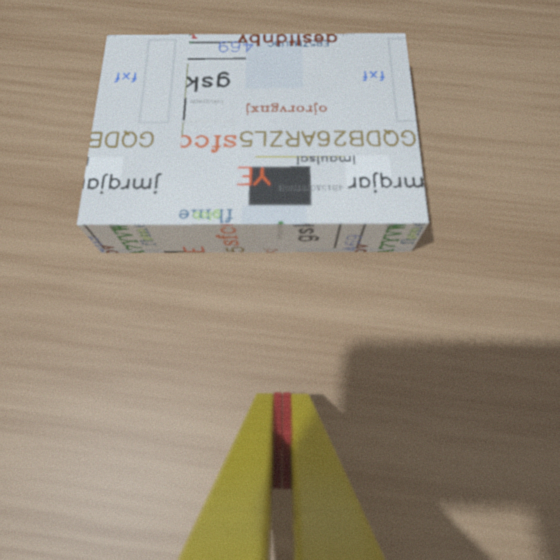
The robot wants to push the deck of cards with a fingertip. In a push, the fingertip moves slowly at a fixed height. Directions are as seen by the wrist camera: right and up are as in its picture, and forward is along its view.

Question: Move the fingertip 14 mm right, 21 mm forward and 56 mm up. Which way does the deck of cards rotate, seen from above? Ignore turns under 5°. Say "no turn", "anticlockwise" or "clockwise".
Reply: anticlockwise

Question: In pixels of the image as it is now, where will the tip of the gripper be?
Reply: [336, 186]

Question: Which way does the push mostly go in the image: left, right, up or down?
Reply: up

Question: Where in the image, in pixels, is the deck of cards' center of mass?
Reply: [256, 141]

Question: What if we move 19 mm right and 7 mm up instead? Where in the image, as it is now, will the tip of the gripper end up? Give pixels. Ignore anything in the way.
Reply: [368, 388]
